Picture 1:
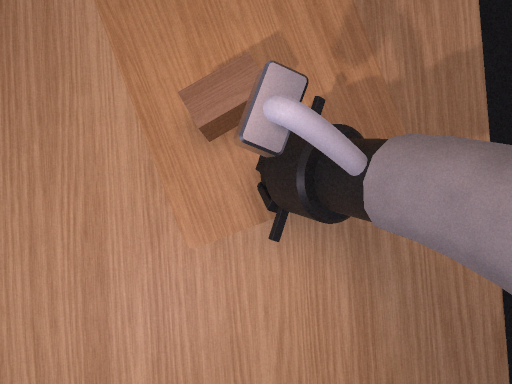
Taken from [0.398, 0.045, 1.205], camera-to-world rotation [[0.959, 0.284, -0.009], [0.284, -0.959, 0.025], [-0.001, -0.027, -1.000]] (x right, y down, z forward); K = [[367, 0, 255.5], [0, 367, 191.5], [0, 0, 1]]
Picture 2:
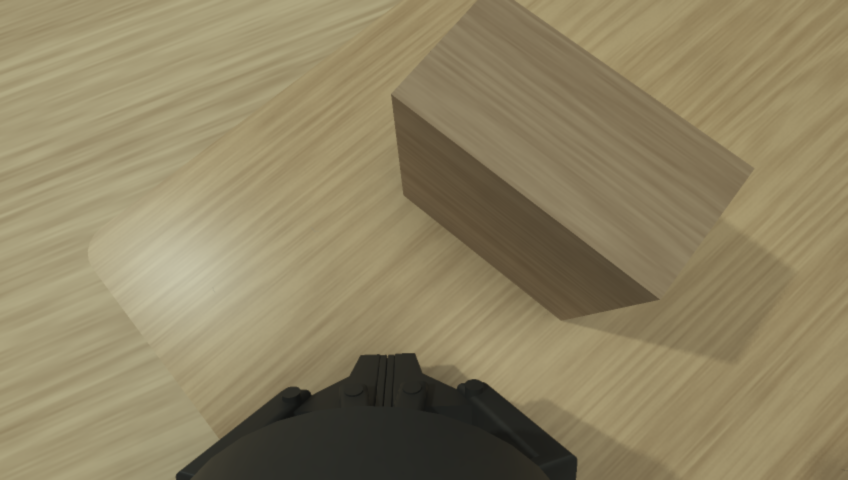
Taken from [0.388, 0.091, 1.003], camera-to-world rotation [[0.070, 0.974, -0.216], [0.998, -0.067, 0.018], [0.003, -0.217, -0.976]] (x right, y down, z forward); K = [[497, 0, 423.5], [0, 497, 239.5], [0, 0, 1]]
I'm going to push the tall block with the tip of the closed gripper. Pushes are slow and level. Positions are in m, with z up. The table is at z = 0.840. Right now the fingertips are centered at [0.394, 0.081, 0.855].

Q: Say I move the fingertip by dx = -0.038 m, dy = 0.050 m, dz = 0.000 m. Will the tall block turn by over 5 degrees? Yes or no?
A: Yes

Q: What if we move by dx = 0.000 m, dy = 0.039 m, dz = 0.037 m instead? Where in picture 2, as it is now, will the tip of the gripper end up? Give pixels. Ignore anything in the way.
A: [559, 370]
